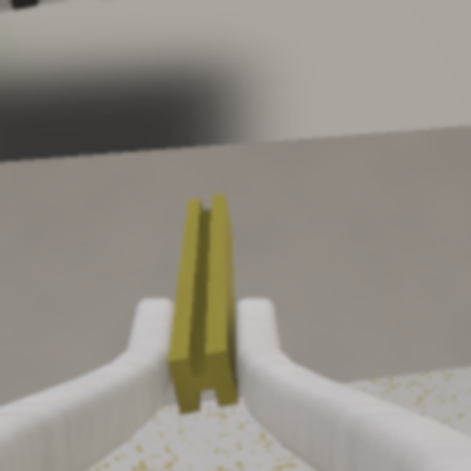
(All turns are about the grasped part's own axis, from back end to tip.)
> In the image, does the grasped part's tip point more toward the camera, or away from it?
Away
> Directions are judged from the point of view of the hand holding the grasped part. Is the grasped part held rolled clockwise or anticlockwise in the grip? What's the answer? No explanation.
Anticlockwise
